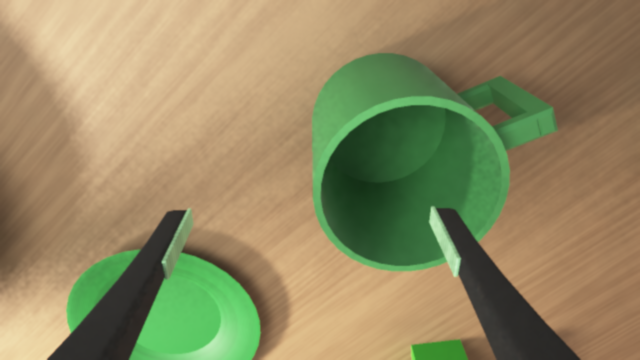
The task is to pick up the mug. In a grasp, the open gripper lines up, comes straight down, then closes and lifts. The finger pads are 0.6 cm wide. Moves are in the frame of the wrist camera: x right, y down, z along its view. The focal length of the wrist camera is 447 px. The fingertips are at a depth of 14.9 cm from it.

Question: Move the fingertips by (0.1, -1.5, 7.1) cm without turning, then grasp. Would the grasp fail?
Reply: No.

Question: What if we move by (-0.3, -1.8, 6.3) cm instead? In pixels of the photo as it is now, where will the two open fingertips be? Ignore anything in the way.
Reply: (224, 167) and (391, 166)

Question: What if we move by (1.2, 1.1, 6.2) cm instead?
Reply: (256, 229) and (423, 227)
